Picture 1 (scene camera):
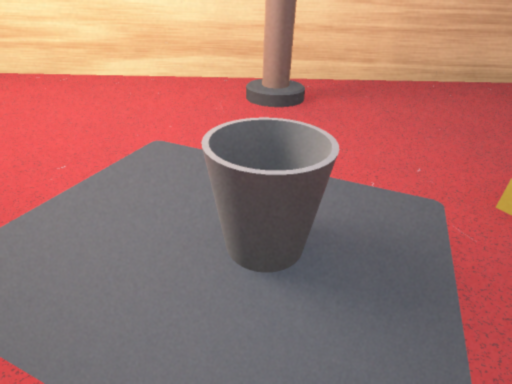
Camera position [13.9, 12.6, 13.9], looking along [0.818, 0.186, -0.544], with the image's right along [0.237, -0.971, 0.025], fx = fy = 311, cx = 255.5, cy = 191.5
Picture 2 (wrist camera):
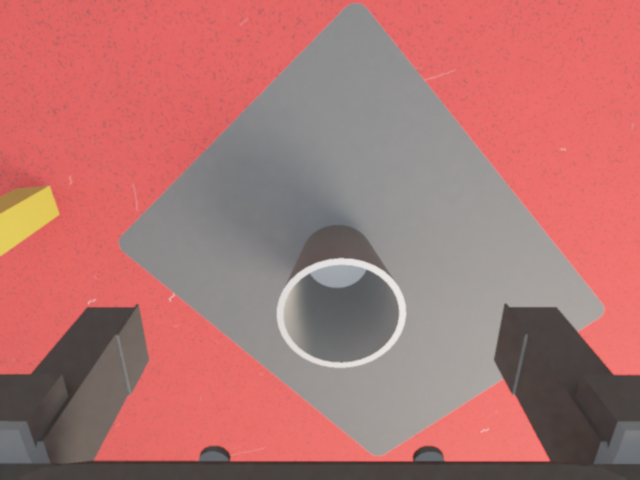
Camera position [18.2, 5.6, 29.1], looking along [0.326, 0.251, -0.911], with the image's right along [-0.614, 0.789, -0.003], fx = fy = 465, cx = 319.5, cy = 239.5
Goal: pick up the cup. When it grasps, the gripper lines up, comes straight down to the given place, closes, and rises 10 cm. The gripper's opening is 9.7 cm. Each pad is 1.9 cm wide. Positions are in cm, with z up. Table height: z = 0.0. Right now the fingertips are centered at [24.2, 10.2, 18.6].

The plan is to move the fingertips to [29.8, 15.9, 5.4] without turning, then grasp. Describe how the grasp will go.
It's held firmly, and lifts cleanly.

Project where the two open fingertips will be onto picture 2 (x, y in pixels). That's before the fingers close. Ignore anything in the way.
[259, 311] and [420, 311]
